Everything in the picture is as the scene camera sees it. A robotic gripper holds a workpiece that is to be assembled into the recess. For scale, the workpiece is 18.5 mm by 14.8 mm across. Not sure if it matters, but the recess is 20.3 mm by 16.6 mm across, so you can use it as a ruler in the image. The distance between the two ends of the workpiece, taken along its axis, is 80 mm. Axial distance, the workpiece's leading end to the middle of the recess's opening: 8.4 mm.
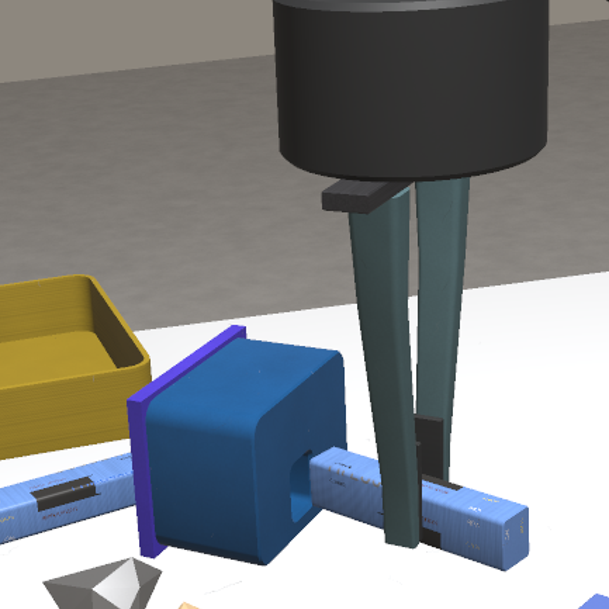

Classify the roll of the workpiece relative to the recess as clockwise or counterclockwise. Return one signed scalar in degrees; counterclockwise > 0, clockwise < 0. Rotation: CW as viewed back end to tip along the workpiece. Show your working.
Across its tip, its midline runs from [322, 452] to [324, 499]
Matched to the recess, that would run from [322, 452] to [324, 499]
So it's rolled about 0°
Final answer: 0

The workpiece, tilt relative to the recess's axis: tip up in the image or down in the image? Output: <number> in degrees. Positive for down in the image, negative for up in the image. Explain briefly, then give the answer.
Tip at [323, 476]
50 mm back along its center line: [439, 513]
If it were straight, that would be at [458, 499]
The difference has a component of 17.4 px down in the image
At about 3.0 px/mm, that's 17.4 / 3.0 = 5.8 mm
Its back end leans asin(5.8 / 50) = 7° that way, so its tip points up in the image
Final answer: -7

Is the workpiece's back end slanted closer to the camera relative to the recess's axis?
Yes

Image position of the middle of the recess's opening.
[302, 485]

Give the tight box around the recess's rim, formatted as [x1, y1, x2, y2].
[291, 450, 313, 521]

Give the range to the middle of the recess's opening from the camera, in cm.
55.2 cm

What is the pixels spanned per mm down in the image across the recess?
2.8

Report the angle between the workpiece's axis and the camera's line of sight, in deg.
53

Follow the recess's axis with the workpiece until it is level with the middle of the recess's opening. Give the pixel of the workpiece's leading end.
[301, 472]
